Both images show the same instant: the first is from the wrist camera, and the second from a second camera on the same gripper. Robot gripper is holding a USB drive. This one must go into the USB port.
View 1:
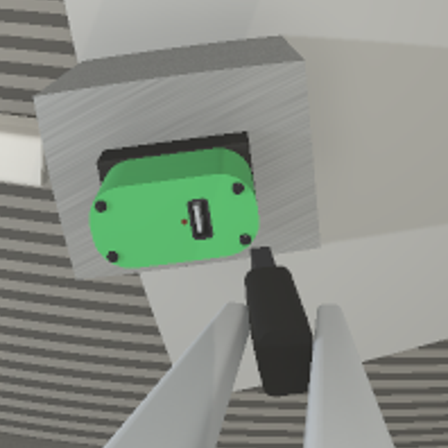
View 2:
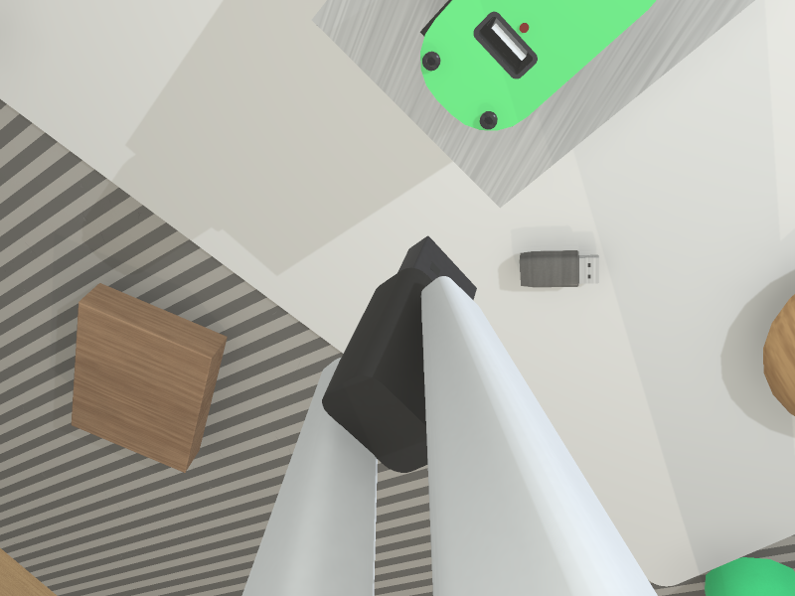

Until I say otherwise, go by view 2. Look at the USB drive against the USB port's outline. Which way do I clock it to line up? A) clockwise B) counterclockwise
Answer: B

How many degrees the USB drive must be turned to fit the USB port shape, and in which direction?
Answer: 4° counterclockwise

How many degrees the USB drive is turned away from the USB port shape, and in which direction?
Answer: 4° clockwise

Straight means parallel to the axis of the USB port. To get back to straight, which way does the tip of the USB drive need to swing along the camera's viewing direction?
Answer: Away from the camera

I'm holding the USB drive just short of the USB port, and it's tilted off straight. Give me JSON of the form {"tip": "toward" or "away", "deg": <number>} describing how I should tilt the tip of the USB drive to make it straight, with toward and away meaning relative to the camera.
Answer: {"tip": "away", "deg": 2}

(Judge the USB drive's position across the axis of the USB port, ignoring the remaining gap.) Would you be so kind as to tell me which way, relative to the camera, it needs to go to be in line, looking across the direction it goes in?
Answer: Toward the camera

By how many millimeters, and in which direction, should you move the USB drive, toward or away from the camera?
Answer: 20.5 mm toward the camera

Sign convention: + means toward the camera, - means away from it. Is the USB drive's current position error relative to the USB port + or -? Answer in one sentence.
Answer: The error is -.
